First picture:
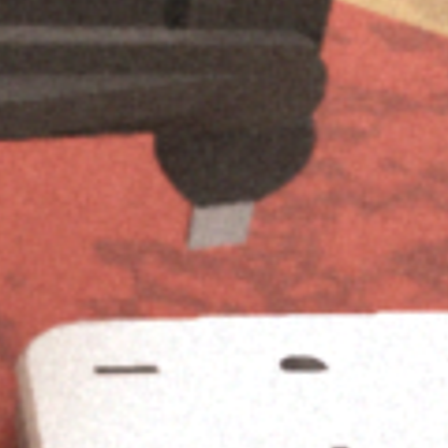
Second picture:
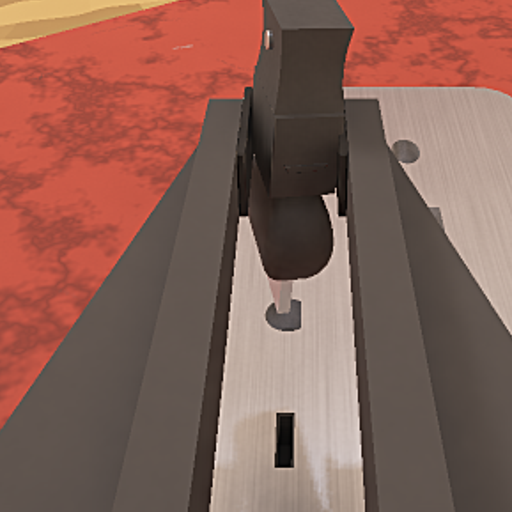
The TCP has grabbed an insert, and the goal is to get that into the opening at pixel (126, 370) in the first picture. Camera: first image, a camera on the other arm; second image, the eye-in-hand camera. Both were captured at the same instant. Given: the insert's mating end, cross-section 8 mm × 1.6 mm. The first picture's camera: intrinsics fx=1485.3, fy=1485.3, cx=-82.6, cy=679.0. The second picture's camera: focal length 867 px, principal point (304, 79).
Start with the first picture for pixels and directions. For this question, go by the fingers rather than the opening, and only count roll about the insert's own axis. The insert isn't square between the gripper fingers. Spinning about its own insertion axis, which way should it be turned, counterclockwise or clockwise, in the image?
clockwise
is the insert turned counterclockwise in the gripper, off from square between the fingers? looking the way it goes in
yes
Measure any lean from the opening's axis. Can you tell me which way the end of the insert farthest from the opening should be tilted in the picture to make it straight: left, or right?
Left
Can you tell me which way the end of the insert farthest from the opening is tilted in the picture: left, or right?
Right
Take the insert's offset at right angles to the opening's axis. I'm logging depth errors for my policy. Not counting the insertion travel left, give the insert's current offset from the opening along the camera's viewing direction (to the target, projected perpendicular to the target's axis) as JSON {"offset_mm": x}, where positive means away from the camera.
{"offset_mm": 3.1}
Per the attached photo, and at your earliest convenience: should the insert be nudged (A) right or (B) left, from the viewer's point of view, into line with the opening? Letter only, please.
B
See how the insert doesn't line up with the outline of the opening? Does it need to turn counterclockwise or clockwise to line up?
clockwise
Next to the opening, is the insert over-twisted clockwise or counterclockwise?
counterclockwise
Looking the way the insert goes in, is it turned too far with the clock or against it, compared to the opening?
Against it
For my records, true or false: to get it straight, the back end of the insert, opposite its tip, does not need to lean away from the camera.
False
